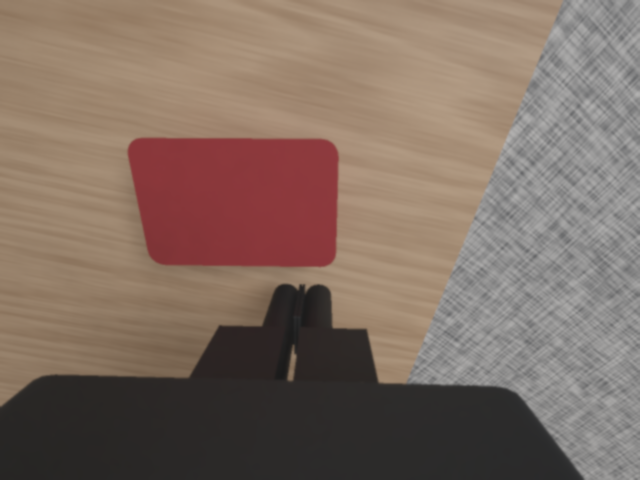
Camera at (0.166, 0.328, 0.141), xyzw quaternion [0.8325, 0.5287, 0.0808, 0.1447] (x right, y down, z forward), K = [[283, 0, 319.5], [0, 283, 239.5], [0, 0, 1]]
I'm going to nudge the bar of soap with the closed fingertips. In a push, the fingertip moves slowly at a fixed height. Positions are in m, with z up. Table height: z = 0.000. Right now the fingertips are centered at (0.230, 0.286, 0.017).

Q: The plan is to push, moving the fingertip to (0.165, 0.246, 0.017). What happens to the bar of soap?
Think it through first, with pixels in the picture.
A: The push goes from (302, 300) to (161, 220).
In the picture, it goes mostly left.
The center of mass is at (245, 201).
The push's line passes below the center of mass.
Pushing left, below the center of mass, turns it clockwise.
Answer: It slides, and turns clockwise by about 25° (seen from above).
